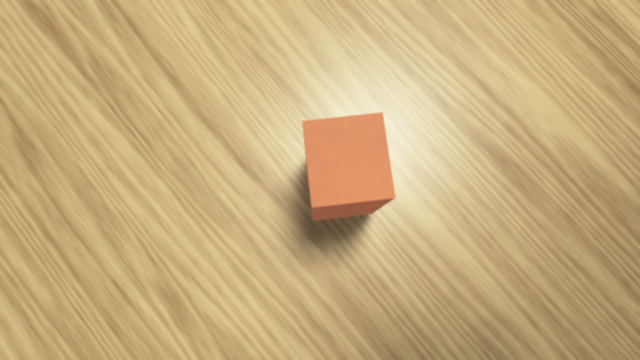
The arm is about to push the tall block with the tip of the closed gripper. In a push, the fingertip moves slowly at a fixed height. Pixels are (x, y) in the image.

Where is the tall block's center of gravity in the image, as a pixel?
(342, 174)
